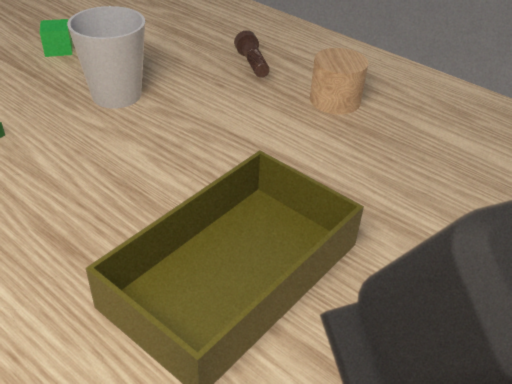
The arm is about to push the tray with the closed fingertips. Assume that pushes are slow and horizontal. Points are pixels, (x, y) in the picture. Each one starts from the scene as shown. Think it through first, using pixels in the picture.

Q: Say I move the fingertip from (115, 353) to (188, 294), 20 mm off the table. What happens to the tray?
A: Center of mass: (234, 261)
The line of the push goes through the center of mass.
That leaves almost no lever to turn it.
Answer: It slides along with almost no turn.

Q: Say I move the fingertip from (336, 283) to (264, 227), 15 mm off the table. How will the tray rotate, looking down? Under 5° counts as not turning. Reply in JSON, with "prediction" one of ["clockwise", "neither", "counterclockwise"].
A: Center of mass: (234, 261)
Looking along the push, its line passes 46 mm right of the center of mass.
Pushing on the right turns it counterclockwise.
Answer: {"prediction": "counterclockwise"}

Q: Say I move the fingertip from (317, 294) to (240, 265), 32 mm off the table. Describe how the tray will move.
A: Center of mass: (234, 261)
Looking along the push, its line passes 15 mm left of the center of mass.
Pushing on the left turns it clockwise.
Answer: It slides, and turns clockwise by about 20° (seen from above).
